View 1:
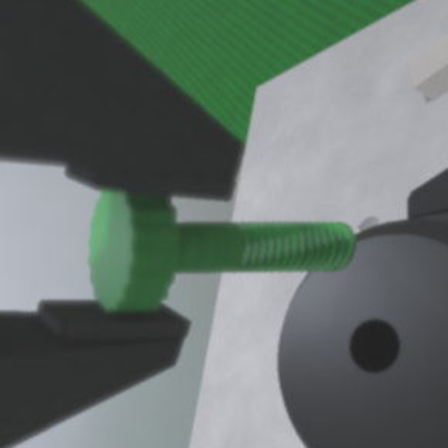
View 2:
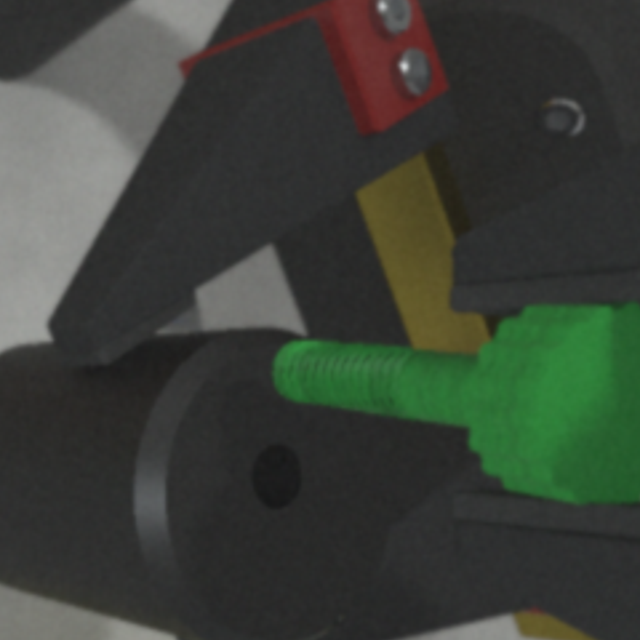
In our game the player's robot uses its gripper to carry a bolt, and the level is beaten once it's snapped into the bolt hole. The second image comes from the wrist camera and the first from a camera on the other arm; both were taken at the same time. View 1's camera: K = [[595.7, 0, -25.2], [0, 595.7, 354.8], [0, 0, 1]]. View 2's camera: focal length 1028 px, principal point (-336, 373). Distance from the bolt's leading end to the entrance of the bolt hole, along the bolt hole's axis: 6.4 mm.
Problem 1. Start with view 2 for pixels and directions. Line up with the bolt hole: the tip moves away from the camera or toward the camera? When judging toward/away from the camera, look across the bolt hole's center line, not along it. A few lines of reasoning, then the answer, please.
View 2: tip at (297, 370), bolt hole at (277, 476)
View 1: tip at (338, 246), bolt hole at (373, 346)
Let g be the gap along the axis, d the offset away from view 2's camera, and s the offset downward in view 2
s ≈ -10.7 mm
In view 2 it looks 1.2 mm out along the axis: 0.75 g + 0.66 d + 0.04 s = 1.2
In view 1 it looks 3.8 mm out along the axis: 0.63 g - 0.69 d + 0.35 s = 3.8
Solving: g = 6.5 mm, d = -5.0 mm
Answer: Away
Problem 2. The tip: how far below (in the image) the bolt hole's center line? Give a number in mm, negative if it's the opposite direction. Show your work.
Tip at (297, 370), bolt hole at (277, 476)
Gap along the axis ≈ 6.4 mm
Pushed straight in, it lands at (241, 371)
Its miss has a component of 103.8 px up in the image
Scale that way ≈ 9.73 px/mm
Offset = 103.8 / 9.73 = 10.7 mm
Answer: -10.7
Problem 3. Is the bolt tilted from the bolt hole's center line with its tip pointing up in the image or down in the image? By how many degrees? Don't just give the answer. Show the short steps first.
Tip at (297, 370)
20 mm back along its center line: (499, 393)
If it were straight, that would be at (527, 365)
The difference has a component of 29.4 px down in the image
At about 12.89 px/mm, that's 29.4 / 12.89 = 2.3 mm
Its back end leans asin(2.3 / 20) = 7° that way, so its tip points up in the image
Answer: Up, 7 degrees
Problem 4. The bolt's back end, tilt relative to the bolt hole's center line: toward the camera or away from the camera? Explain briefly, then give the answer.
If it were straight, the bolt would be seen about 49° from end-on
It's seen about 42° from end-on
Its back end leans 49 - 42 = 7° toward the camera, so its tip points away from the camera
Answer: Toward
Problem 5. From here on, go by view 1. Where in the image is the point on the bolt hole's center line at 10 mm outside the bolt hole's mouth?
(309, 344)
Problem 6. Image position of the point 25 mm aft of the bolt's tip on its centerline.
(138, 248)
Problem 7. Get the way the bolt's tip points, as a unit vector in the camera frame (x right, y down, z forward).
[0.99, -0.03, 0.13]
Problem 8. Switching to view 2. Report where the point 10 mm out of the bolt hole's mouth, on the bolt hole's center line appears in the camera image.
(369, 485)
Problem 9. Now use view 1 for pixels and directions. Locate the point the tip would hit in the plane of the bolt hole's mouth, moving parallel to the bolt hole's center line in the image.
(379, 250)
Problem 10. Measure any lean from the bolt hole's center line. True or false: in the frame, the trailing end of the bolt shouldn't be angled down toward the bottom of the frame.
True
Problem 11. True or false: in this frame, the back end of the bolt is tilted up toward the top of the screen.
False
